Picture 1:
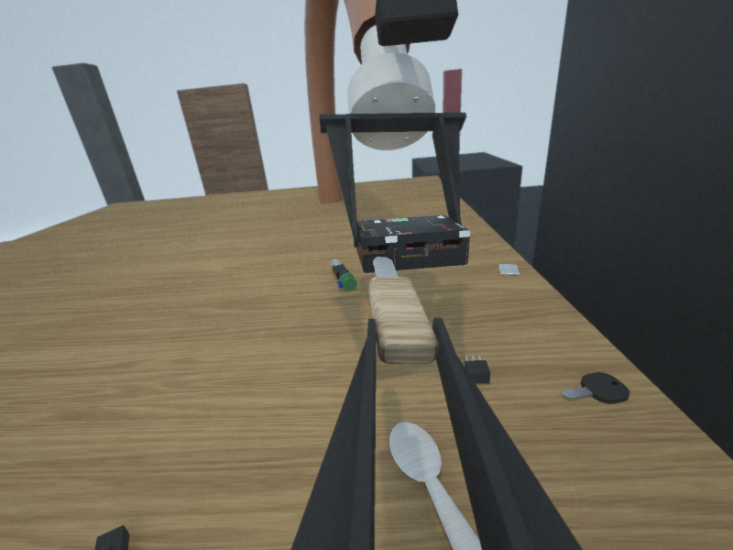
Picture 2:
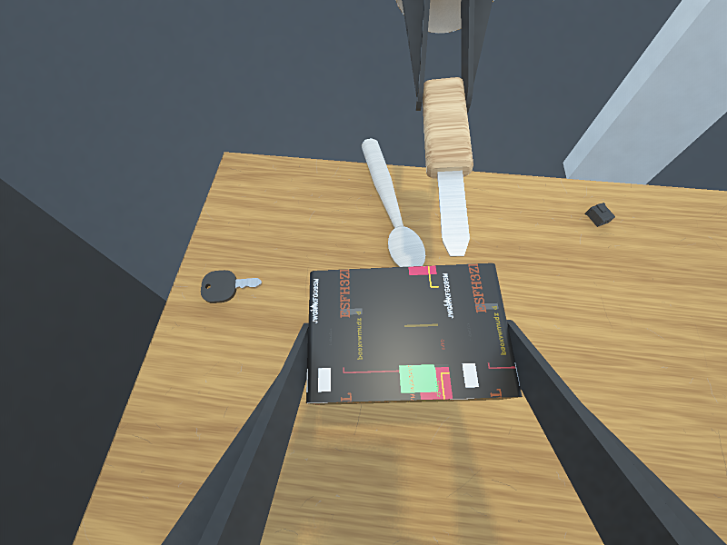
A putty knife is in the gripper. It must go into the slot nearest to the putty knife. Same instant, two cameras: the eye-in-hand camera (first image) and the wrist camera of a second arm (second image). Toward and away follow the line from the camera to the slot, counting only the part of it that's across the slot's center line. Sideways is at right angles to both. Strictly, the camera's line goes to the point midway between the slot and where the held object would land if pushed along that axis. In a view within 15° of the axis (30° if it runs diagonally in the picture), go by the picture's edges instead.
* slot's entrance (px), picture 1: (378, 248)
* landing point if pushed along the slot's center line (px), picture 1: (379, 253)
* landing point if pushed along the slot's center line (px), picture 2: (460, 275)
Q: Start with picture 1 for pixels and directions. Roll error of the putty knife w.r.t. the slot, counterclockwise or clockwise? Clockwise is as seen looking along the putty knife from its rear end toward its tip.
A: clockwise
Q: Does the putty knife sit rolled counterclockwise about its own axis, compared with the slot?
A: no
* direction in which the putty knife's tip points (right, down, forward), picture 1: [-0.04, -0.36, 0.93]
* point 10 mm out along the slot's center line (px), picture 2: (459, 250)
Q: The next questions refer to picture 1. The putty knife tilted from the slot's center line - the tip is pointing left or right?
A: right
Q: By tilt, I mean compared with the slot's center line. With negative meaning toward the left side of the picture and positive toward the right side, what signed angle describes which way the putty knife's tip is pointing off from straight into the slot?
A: +3.5°
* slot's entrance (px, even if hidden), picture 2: (462, 272)
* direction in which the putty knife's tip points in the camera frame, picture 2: [-0.04, 0.92, -0.40]
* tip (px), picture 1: (381, 257)
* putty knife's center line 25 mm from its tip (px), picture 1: (385, 271)
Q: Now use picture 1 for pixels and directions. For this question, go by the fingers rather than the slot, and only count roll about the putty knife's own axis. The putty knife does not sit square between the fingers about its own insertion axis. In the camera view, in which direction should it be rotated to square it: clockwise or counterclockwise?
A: Counterclockwise
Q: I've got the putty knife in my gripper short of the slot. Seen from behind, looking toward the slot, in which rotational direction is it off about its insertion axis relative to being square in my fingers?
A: Clockwise
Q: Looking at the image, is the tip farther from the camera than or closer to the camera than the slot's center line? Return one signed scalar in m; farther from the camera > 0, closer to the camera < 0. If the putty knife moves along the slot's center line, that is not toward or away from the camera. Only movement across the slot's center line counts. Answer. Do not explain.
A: 0.0035
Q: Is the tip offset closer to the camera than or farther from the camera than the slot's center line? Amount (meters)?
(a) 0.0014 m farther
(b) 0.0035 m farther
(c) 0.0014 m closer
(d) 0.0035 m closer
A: b
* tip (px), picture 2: (457, 256)
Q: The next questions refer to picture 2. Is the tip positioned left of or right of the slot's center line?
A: left
